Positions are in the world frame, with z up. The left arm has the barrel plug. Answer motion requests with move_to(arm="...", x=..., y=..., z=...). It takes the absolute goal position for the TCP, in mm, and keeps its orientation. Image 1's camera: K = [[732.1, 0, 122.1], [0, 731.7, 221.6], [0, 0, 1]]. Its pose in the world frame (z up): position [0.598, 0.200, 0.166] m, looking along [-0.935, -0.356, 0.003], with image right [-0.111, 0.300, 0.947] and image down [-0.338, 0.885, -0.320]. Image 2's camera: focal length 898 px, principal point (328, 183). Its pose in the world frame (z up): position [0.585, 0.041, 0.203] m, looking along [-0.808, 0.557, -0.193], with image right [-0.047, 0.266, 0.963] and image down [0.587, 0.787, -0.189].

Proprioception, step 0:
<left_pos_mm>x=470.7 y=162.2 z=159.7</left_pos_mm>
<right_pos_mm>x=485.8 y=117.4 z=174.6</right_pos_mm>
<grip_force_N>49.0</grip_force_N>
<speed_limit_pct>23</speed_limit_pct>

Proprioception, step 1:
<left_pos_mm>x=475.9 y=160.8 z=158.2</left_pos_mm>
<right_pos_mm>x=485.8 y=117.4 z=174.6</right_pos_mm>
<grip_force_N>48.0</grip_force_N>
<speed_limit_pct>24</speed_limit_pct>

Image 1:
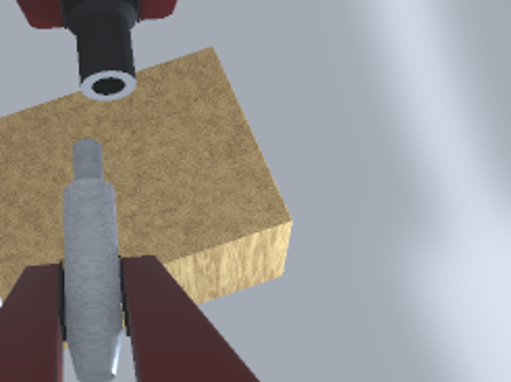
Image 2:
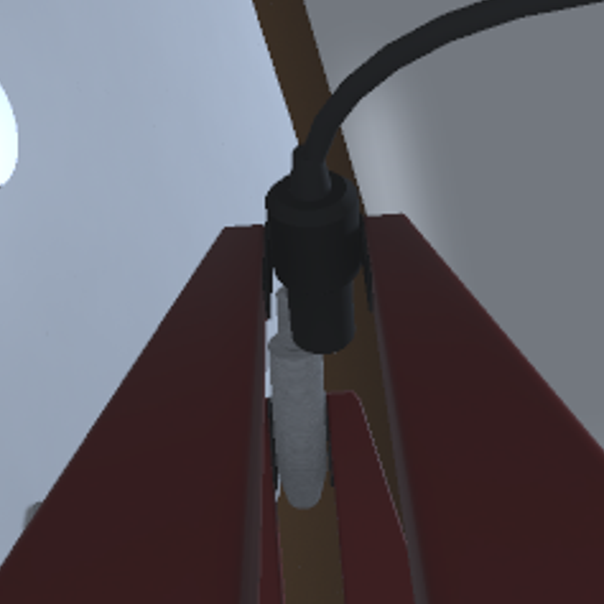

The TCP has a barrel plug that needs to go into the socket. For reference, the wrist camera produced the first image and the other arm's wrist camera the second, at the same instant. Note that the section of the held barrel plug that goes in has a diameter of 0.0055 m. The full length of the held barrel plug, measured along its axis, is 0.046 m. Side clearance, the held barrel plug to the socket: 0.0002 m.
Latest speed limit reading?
24%
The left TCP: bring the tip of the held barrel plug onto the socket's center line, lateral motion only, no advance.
move_to(arm="left", x=489.4, y=162.1, z=164.2)
